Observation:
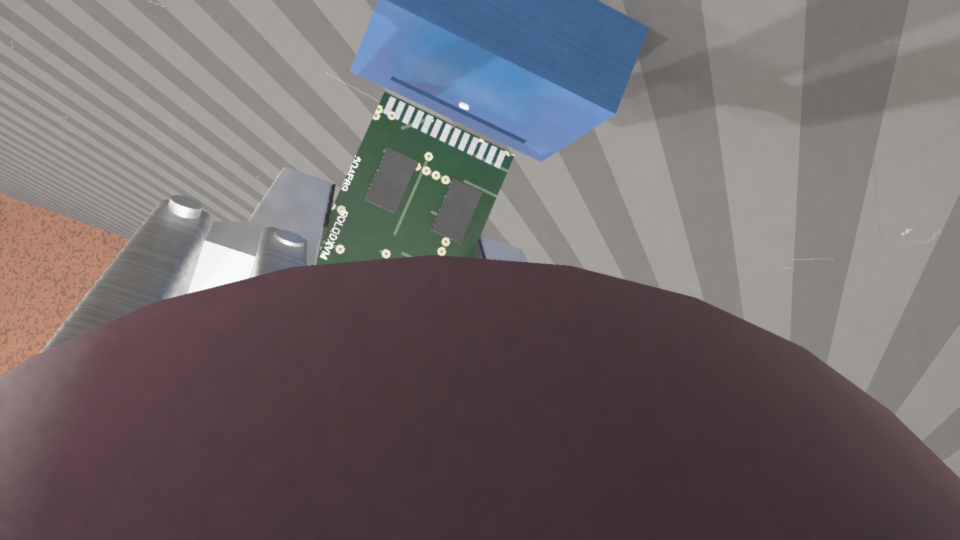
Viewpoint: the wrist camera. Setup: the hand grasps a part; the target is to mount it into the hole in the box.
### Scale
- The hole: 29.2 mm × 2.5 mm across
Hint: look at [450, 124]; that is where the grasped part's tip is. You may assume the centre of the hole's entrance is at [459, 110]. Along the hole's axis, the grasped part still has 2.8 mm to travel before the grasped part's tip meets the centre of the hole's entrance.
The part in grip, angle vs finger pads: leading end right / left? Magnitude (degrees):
right, 5.5°
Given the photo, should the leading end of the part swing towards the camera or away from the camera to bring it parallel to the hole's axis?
away
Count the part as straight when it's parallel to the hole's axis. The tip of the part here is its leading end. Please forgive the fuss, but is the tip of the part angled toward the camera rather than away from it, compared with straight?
Yes
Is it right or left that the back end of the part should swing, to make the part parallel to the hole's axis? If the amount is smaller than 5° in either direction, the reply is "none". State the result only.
none
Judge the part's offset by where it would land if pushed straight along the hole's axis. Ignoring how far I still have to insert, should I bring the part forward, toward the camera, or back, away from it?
I should bring it forward.
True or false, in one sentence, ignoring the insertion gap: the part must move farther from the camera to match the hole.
False, it must not move farther from the camera.
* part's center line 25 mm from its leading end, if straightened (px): [401, 239]
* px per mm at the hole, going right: 5.1
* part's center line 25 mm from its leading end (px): [399, 239]
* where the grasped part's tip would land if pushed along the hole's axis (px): [455, 111]
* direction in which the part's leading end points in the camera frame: [0.38, -0.91, 0.13]
